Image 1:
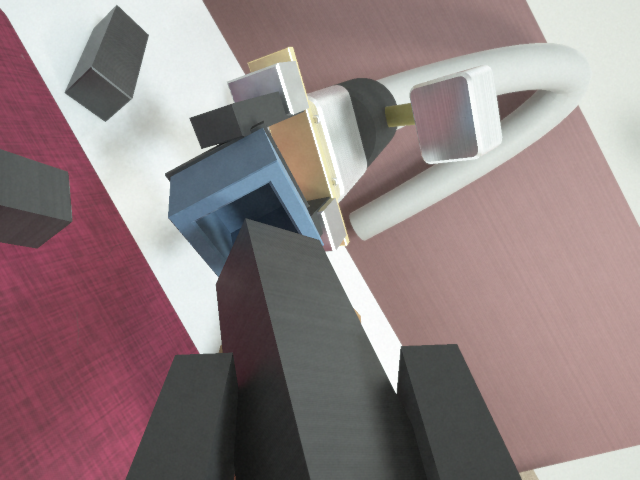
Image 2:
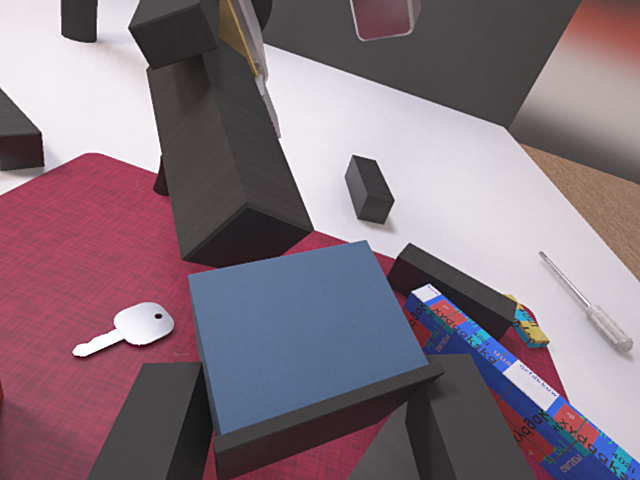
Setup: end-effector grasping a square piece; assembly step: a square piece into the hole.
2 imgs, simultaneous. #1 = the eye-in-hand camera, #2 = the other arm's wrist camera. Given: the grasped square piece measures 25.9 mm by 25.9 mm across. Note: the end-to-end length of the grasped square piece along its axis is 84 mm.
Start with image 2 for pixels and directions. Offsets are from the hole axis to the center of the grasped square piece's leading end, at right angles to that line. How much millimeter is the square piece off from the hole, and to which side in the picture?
2 mm to the left
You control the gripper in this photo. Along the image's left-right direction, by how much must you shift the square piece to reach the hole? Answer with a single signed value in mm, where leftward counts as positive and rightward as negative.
-2 mm
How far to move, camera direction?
2 mm away from the camera.
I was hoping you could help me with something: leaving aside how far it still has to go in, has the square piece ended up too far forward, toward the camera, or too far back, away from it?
forward
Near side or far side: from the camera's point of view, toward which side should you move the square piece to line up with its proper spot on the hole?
Far side
